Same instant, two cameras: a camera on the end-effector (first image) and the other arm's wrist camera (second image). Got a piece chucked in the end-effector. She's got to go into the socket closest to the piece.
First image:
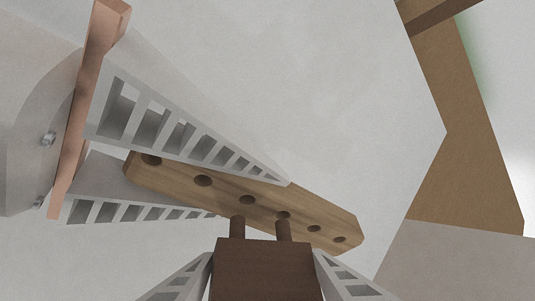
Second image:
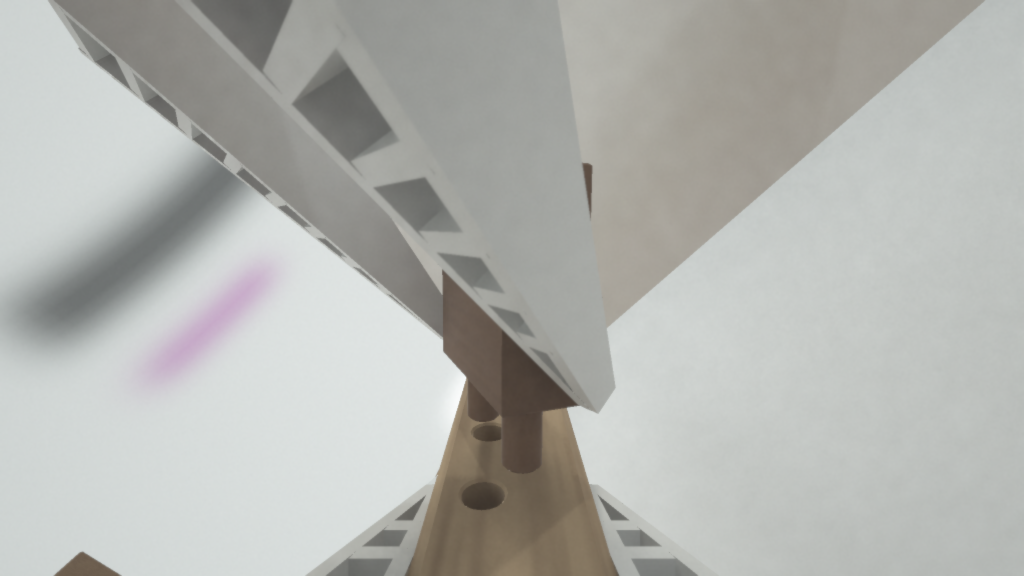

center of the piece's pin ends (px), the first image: (260, 220)
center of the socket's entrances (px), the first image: (265, 208)
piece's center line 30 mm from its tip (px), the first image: (264, 287)
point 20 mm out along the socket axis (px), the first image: (266, 246)
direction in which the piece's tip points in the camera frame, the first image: [-0.08, -0.67, 0.74]
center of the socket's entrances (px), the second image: (486, 458)
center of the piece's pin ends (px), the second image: (500, 437)
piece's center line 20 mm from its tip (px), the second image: (500, 345)
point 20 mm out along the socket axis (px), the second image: (485, 370)
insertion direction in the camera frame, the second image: [0.00, 0.99, 0.16]
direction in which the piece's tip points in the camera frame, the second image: [-0.01, 0.99, 0.10]
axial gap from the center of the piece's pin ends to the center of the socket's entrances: 5.6 mm
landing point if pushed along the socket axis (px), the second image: (500, 461)
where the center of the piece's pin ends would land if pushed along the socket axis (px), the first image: (260, 210)

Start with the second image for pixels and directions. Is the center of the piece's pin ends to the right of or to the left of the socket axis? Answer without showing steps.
right

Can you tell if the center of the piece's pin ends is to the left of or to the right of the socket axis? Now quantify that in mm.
right, 2.9 mm

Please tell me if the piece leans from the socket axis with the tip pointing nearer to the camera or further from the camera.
nearer

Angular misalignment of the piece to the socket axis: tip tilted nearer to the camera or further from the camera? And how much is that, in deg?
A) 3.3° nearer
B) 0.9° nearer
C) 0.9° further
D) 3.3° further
A

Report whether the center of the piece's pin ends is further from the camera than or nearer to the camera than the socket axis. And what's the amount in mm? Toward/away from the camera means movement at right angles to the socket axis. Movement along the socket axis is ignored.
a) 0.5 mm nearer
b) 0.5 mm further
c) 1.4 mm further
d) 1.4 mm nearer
d

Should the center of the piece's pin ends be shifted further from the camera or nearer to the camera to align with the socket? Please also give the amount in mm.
further, 1.4 mm

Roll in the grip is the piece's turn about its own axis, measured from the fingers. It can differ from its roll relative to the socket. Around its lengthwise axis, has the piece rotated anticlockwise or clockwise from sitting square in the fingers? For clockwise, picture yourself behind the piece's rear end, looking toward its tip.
clockwise

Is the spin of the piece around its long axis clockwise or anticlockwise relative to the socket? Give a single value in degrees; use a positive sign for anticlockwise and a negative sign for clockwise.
21.7

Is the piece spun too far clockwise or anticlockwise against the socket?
anticlockwise
